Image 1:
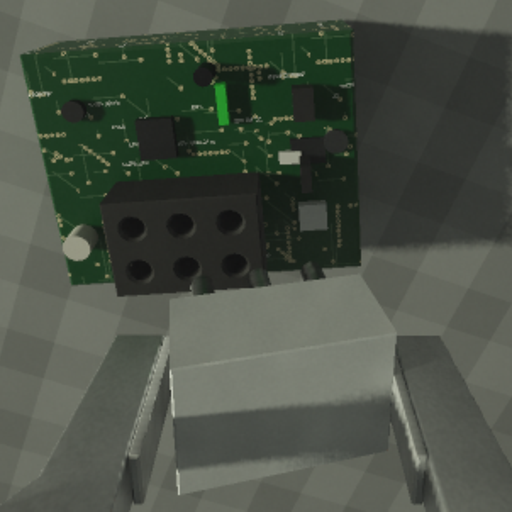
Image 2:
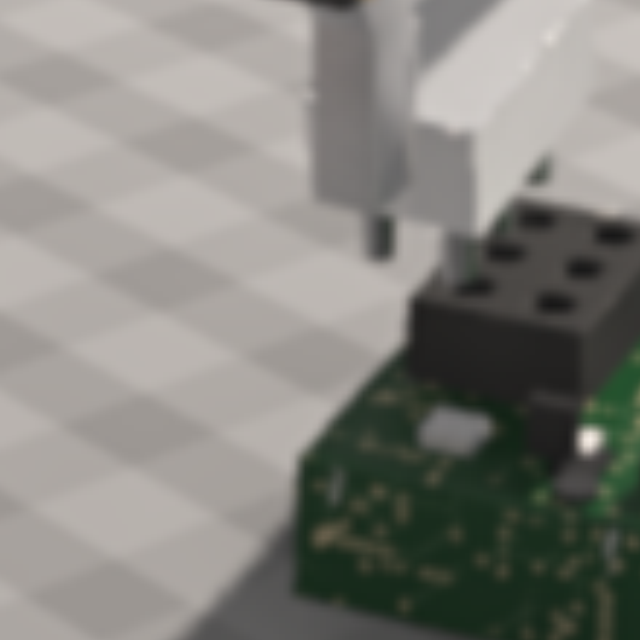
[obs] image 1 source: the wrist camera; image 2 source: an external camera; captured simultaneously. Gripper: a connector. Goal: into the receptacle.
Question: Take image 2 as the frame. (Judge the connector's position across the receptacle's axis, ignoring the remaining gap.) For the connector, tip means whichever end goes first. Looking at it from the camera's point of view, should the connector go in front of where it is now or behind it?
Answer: behind
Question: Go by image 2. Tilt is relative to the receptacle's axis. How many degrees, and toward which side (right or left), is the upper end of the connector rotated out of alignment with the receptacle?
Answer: 4.0° to the left
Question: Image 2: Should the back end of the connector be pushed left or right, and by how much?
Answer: Right, 4.0°
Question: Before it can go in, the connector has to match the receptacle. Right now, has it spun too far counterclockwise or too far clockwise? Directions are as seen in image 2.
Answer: clockwise
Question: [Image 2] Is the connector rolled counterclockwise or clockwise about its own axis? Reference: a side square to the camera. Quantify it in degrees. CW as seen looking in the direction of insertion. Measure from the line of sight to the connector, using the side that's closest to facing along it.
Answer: clockwise, 27.4°
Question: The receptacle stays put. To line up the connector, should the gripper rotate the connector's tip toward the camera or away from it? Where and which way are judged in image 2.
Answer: Rotate the tip 11.5° toward the camera.
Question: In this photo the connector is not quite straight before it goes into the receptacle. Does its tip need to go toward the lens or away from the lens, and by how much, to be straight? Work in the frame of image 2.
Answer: Toward the lens, 11.5°
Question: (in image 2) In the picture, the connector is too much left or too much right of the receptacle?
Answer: Too much left
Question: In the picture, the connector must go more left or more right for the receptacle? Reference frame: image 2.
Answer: More right
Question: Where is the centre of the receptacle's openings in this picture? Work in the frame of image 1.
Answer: (184, 247)
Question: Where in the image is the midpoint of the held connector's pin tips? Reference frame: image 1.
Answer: (258, 301)
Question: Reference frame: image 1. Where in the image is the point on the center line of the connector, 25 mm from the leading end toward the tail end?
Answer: (282, 392)
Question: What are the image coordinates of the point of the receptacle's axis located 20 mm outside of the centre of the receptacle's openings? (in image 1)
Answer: (166, 301)
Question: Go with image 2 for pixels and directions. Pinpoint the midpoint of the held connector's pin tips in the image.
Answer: (457, 214)
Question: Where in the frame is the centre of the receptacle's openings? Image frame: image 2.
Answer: (542, 260)
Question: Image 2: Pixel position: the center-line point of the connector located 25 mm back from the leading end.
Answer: (450, 65)
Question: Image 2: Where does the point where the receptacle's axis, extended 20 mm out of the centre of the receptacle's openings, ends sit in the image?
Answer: (549, 131)
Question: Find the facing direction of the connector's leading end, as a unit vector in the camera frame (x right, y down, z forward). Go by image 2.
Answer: [0.11, 0.78, 0.61]
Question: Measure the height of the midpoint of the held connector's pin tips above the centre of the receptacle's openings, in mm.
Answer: 13.7 mm
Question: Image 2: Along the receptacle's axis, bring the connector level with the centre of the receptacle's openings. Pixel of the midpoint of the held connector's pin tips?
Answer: (454, 303)
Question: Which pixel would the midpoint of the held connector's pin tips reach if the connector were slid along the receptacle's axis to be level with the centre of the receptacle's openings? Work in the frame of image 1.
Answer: (260, 264)
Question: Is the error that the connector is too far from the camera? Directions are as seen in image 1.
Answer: Yes
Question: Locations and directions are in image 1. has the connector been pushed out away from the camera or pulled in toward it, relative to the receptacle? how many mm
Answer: pushed out away from the camera, 1.2 mm
